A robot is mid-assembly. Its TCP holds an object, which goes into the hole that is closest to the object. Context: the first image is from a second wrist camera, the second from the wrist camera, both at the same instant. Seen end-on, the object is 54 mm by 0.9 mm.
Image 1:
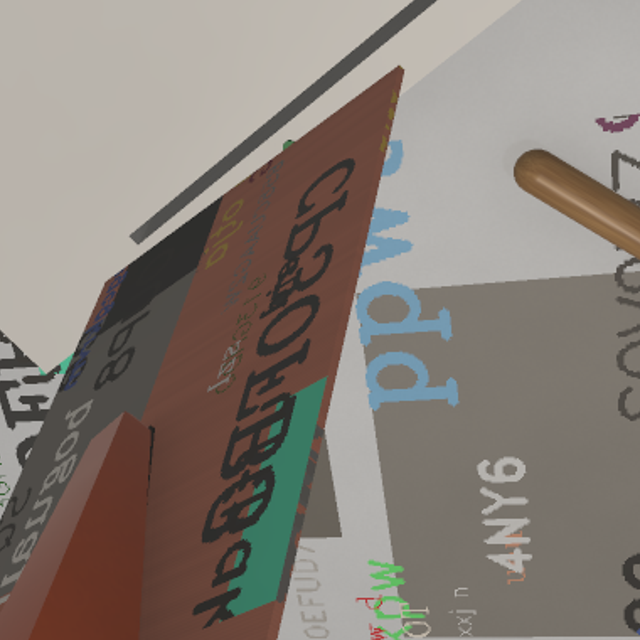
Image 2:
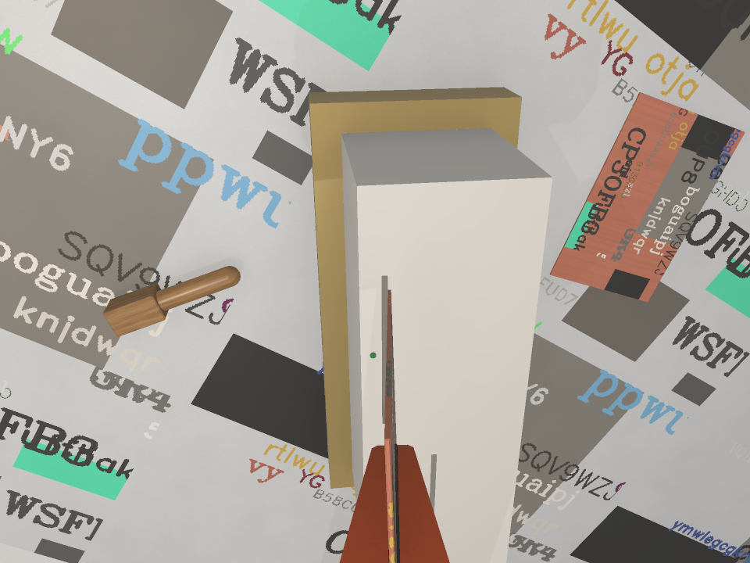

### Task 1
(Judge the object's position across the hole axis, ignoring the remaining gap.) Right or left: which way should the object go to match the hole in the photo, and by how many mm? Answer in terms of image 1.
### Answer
Right, 1 mm

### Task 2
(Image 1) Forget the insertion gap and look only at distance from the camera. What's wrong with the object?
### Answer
Too far from the camera.

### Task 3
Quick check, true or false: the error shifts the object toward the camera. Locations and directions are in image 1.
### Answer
False

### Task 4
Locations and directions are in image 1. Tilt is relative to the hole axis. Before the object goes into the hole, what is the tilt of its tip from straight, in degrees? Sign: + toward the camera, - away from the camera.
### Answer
+14.4°
